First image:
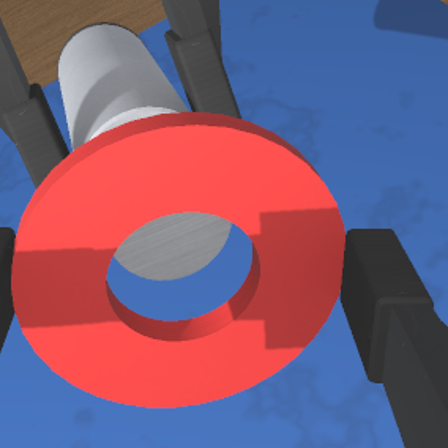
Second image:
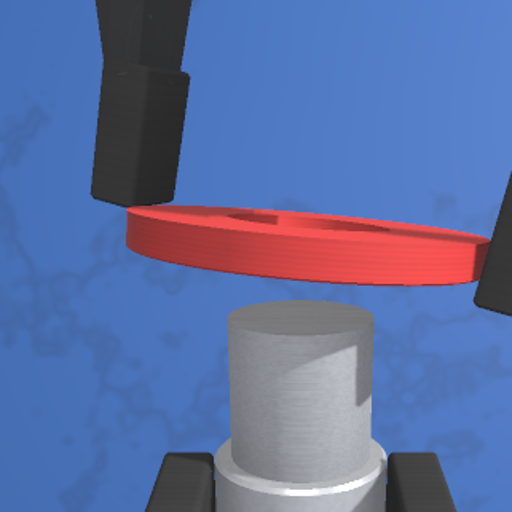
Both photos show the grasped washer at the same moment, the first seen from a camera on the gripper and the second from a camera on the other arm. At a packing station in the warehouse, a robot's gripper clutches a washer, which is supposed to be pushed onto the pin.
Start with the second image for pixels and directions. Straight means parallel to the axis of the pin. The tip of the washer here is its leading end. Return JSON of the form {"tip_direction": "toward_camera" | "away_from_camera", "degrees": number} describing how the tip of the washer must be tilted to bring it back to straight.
{"tip_direction": "away_from_camera", "degrees": 3}
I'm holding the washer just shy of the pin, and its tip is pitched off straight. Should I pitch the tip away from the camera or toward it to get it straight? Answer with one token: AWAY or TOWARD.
AWAY
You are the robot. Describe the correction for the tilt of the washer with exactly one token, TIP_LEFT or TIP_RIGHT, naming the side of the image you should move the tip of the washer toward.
TIP_RIGHT
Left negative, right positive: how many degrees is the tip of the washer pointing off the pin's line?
-5°
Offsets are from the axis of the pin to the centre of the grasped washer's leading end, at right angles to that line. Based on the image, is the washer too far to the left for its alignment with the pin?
No
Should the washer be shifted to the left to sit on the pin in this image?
Yes
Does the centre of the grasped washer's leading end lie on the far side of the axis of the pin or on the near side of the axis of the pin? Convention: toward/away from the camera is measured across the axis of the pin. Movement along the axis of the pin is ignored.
Far side
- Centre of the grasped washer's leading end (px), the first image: [179, 260]
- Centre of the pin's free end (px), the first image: [169, 224]
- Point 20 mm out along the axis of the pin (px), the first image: [198, 293]
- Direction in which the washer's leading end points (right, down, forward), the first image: [-0.15, -0.41, 0.90]
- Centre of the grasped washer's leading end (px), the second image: [306, 257]
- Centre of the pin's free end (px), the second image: [300, 316]
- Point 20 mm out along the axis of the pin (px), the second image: [300, 164]
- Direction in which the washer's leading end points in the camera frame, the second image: [-0.08, 0.96, 0.25]
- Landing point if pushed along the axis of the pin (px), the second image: [305, 312]
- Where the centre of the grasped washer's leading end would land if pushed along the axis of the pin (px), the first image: [169, 235]
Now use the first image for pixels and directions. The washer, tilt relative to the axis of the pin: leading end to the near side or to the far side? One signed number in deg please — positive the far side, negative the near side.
-3
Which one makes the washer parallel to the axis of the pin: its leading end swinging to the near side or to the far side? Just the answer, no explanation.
Far side
